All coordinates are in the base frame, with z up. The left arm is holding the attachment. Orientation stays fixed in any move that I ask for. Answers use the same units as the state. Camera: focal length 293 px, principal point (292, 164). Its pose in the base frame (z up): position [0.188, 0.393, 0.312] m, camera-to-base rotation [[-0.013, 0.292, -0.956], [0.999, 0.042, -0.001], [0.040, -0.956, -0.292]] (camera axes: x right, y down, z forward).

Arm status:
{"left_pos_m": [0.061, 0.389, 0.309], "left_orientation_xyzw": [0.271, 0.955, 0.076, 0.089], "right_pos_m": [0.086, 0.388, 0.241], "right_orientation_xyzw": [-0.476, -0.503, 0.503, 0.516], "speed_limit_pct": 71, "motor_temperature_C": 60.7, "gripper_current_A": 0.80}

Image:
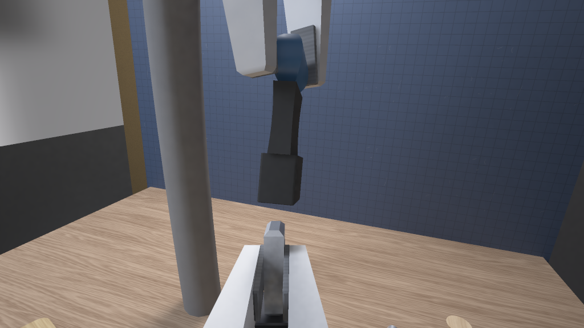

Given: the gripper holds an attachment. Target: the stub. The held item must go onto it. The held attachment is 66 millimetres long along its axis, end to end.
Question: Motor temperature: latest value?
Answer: 60.7 C
